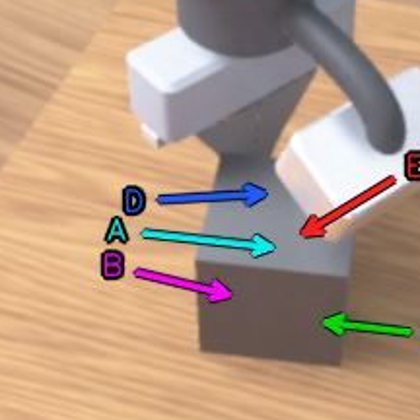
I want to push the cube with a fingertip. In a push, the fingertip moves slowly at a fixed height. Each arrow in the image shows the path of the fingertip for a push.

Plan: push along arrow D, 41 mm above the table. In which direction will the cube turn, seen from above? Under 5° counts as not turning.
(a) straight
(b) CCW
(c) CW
c

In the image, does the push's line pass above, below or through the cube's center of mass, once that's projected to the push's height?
Above it

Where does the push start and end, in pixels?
From (160, 199) to (262, 193)
